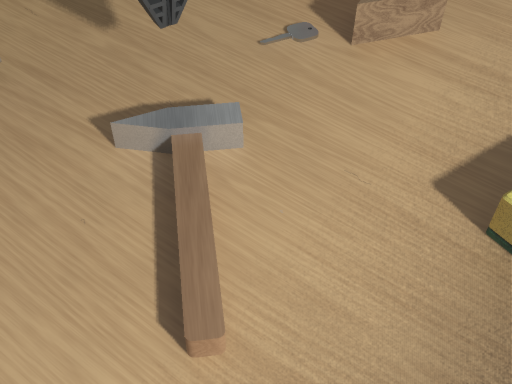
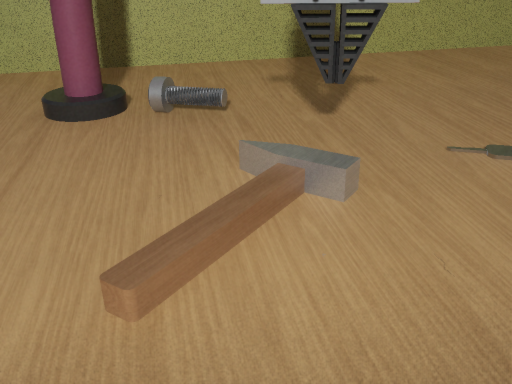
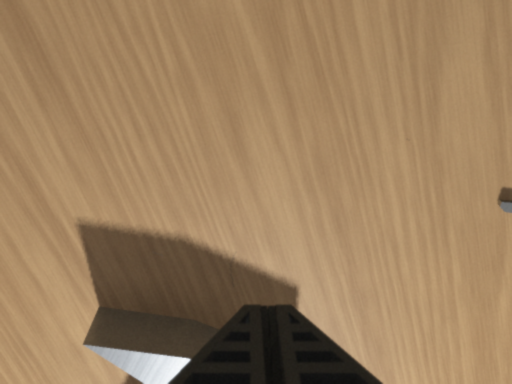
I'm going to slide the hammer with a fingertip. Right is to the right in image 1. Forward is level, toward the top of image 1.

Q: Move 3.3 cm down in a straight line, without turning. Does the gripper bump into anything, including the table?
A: No
